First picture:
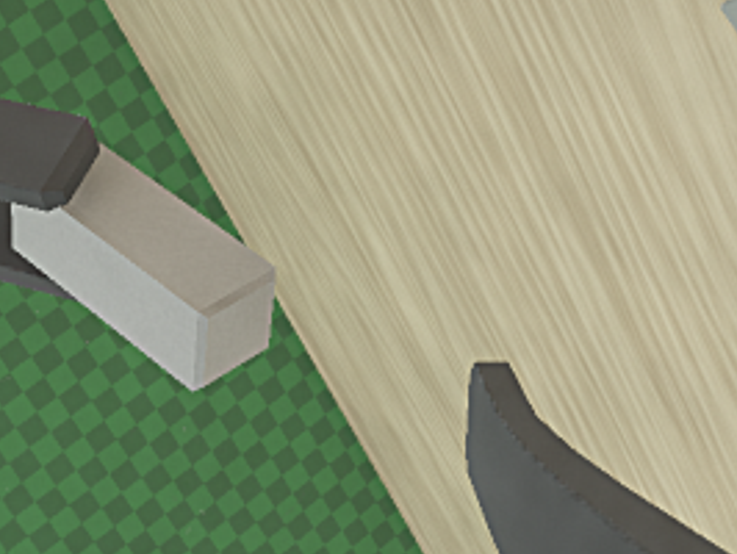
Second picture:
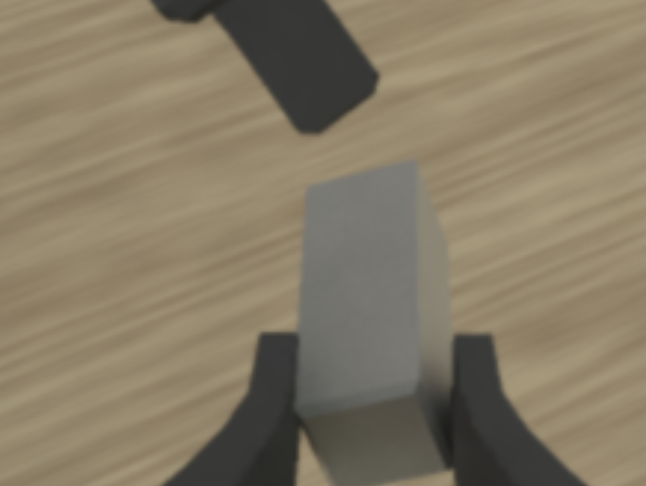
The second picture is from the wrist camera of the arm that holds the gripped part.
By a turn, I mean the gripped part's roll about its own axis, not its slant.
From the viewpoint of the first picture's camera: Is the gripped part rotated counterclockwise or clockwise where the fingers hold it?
clockwise
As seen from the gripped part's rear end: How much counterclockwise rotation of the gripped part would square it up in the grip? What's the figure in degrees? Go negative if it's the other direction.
-18
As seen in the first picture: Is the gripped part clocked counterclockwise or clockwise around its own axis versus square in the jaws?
clockwise
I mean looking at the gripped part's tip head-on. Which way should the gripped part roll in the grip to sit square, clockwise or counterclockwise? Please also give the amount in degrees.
counterclockwise, 18 degrees
